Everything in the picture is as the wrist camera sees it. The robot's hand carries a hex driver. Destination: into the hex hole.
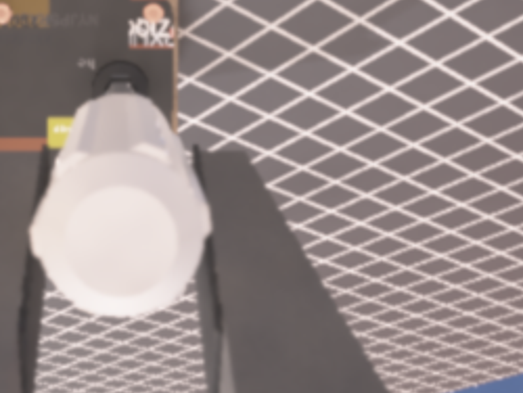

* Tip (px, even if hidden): (120, 95)
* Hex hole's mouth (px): (120, 90)
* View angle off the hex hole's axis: 6°
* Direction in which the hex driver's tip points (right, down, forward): [0.00, -0.04, 1.00]
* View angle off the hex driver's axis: 6°
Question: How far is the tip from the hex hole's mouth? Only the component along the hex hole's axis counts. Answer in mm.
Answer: Can't tell exactly from nearly end-on: roughly 0 to 17 mm. A side view would settle it.
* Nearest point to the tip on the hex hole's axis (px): (120, 95)
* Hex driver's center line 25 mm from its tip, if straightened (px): (120, 107)
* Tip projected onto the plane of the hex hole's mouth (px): (120, 90)
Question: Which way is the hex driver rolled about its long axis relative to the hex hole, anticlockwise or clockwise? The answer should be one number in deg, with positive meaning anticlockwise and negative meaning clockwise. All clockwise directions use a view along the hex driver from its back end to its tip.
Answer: 0
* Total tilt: 0°
